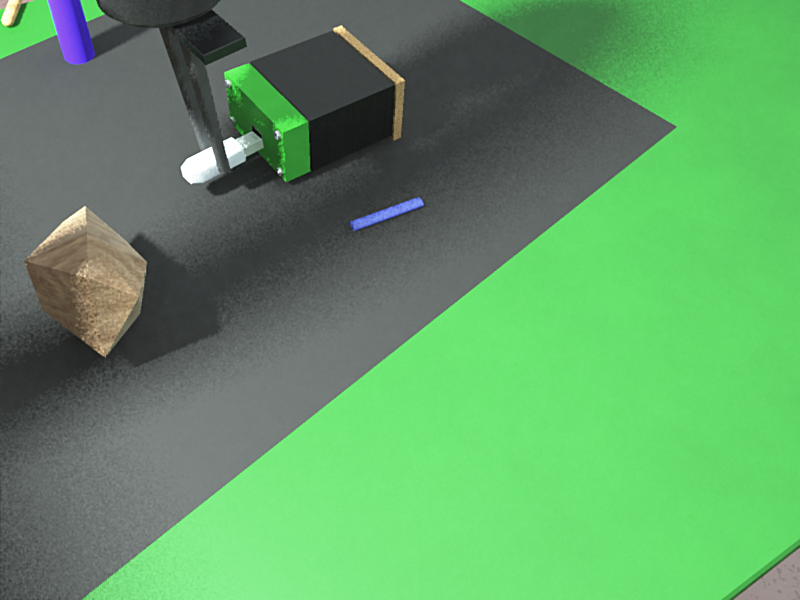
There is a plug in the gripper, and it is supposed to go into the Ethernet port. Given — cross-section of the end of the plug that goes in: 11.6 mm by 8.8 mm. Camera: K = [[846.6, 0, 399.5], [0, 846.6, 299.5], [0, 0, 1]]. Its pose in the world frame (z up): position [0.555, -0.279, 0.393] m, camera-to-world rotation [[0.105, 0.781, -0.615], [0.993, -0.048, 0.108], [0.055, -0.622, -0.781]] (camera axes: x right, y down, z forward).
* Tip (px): [258, 139]
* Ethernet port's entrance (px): [256, 134]
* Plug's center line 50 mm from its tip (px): [192, 172]
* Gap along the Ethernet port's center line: 2 mm
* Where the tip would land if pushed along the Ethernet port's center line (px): [260, 138]
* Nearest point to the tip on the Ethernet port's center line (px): [254, 135]
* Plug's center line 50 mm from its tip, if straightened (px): [189, 168]
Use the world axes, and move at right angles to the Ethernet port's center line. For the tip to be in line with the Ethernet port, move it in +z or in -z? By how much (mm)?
0 mm
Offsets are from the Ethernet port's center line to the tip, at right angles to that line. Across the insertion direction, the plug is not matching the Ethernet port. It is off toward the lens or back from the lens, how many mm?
Toward the lens, 4 mm.
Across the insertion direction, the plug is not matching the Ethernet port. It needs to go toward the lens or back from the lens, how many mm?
Back from the lens, 4 mm.
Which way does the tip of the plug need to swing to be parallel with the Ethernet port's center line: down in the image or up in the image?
Down
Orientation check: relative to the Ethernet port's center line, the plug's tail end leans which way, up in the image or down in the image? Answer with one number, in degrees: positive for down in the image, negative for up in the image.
3
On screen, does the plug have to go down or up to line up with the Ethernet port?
Up
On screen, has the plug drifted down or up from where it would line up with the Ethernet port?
Down
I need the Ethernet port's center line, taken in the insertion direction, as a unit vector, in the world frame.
[-0.52, 0.86, 0.00]
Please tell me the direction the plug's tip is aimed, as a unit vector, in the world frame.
[-0.58, 0.81, 0.00]
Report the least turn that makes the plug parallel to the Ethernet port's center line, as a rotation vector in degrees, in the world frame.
[0, 0, -5]
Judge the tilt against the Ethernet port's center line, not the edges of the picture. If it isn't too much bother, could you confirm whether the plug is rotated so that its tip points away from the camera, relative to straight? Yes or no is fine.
Yes
